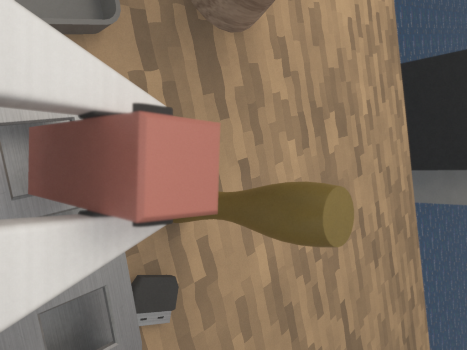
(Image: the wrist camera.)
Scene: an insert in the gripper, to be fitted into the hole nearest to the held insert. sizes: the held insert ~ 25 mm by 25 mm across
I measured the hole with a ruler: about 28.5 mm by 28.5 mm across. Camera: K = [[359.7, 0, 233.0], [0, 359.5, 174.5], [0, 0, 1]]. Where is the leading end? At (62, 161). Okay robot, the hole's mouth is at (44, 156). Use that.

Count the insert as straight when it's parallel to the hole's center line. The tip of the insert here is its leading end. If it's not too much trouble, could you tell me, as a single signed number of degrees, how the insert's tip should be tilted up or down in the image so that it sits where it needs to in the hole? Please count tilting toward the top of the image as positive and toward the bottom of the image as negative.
-3°
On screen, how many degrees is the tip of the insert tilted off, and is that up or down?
3°, up
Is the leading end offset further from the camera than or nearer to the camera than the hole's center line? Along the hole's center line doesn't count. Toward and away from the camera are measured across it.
further
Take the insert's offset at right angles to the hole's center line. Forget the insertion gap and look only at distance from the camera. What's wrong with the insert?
Too far from the camera.
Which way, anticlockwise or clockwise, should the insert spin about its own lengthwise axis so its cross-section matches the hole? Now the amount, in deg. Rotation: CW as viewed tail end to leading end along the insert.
anticlockwise, 11°
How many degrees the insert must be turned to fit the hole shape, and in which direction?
11° counterclockwise
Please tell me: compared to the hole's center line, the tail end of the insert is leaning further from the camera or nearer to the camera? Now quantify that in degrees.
further, 1°
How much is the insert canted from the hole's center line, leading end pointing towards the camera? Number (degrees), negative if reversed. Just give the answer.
1
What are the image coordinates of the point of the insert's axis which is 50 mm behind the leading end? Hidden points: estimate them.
(124, 164)
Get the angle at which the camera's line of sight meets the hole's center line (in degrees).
17°
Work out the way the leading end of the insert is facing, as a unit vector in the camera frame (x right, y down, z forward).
[-0.71, -0.05, 0.70]
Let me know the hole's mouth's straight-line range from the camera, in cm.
16.9 cm
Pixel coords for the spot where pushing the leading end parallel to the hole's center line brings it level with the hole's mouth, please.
(53, 162)
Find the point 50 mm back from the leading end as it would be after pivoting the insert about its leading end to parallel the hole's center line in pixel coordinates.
(120, 157)
